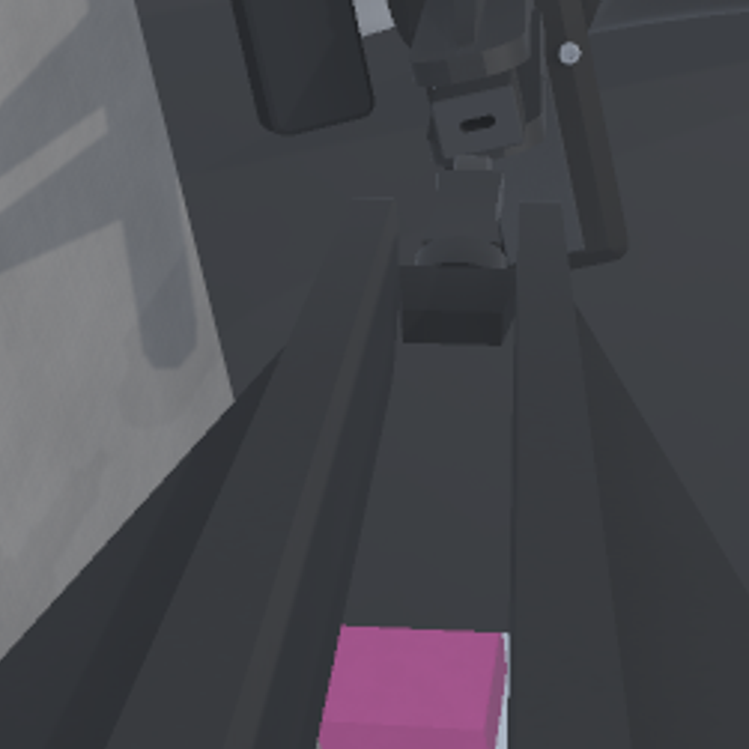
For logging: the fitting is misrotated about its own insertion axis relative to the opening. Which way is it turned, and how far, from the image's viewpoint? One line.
clockwise 13.9 degrees
